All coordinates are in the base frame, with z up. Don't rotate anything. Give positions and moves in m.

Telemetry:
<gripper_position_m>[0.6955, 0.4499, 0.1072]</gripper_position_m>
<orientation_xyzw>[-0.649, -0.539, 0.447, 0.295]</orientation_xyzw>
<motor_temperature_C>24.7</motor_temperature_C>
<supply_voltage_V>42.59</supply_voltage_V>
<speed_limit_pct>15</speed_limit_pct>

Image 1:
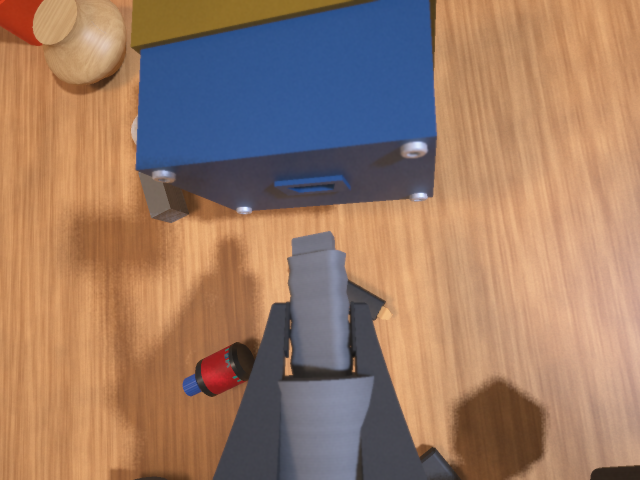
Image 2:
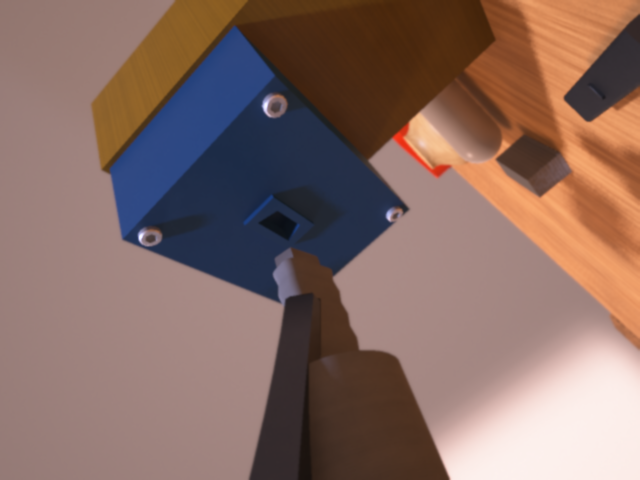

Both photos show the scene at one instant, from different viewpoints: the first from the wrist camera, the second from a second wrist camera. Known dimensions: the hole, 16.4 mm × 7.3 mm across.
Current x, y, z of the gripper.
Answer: [0.6955, 0.4499, 0.1072]

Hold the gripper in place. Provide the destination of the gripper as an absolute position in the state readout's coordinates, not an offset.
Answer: [0.6955, 0.4499, 0.1072]
